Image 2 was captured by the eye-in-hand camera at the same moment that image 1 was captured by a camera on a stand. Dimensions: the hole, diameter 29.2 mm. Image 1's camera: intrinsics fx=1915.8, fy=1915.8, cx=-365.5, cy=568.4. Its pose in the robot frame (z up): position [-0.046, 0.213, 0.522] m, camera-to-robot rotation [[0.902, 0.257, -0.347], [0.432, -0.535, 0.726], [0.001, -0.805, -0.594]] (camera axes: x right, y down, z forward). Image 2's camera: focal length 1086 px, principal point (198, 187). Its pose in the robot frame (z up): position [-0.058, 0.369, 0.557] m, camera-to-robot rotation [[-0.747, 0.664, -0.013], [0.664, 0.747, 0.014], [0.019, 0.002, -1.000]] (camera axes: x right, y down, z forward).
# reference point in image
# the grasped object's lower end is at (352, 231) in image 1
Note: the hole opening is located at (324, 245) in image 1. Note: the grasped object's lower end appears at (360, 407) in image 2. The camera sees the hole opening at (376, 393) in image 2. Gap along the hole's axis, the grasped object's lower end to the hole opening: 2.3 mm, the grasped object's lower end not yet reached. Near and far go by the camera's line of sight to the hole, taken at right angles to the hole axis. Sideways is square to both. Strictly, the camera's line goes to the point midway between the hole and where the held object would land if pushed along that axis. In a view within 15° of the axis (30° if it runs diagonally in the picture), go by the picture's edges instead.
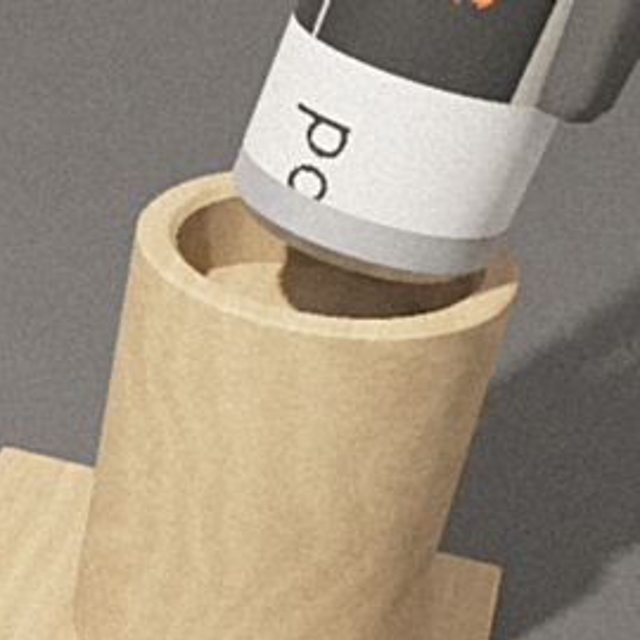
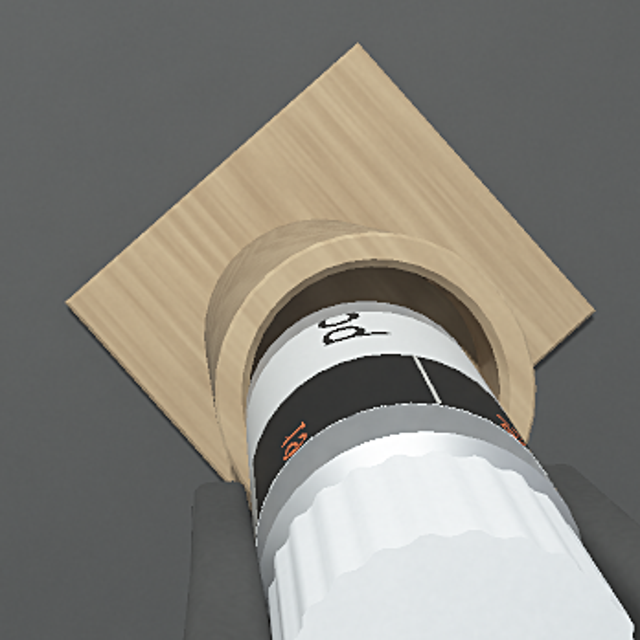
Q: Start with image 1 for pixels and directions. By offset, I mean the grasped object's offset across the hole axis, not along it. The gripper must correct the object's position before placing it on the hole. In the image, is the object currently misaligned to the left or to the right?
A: To the right
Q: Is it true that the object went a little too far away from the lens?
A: No
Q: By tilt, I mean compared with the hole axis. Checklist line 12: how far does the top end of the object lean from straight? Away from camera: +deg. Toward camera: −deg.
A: 7°
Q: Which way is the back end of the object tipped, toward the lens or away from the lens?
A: Away from the lens
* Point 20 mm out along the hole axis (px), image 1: (369, 55)
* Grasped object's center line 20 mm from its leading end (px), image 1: (435, 38)
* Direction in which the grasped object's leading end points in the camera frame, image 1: [-0.19, 0.82, 0.54]
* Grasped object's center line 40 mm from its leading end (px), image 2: (431, 611)
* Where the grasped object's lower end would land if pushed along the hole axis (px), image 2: (357, 403)
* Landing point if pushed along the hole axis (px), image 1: (347, 252)
